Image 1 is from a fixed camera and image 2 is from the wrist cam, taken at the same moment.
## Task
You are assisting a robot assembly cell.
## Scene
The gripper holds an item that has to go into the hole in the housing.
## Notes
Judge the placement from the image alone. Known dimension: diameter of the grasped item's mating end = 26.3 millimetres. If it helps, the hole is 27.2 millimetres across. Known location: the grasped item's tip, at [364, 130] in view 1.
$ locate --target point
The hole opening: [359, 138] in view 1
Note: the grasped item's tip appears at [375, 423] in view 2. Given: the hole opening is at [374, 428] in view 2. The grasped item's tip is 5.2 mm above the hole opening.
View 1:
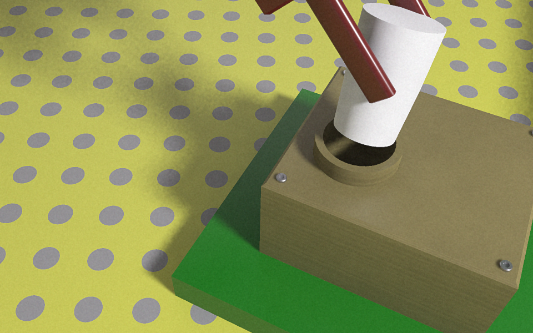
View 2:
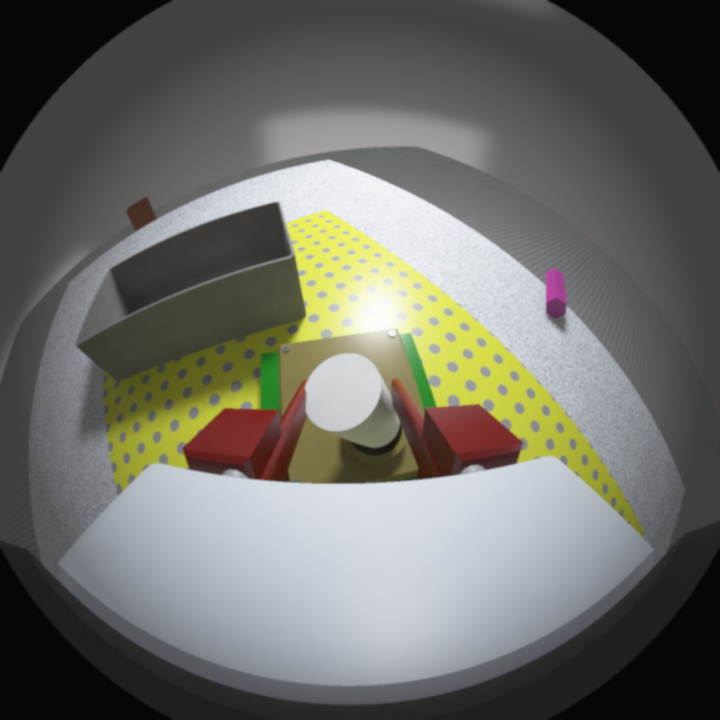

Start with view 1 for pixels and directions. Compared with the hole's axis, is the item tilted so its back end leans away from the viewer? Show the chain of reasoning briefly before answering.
If it were straight, the item would be seen about 46° from end-on
It's seen about 66° from end-on
Its back end leans 66 - 46 = 20° away from the viewer, so its leading end points toward the viewer
So: yes
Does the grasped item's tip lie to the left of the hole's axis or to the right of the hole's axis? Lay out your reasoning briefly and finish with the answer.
Leading end at [364, 130], hole at [359, 138]
Gap along the axis ≈ 5.2 mm
Pushed straight in, it lands at [362, 140]
Its miss has a component of 2.8 px to the right
Scale that way ≈ 2.73 px/mm
Offset = 2.8 / 2.73 = 1.0 mm
So: right
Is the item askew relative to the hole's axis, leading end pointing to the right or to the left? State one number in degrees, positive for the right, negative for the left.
-7
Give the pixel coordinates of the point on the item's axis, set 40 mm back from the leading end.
[402, 23]
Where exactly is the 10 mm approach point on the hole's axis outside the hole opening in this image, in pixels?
[363, 119]
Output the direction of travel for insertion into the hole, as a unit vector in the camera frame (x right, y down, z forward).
[-0.02, 0.66, 0.75]
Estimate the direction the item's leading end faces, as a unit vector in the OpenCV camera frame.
[-0.22, 0.83, 0.51]
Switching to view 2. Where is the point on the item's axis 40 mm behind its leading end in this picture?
[342, 392]
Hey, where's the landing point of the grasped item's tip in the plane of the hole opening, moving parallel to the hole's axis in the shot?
[374, 426]
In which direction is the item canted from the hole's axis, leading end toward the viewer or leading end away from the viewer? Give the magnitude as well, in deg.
away, 7 degrees
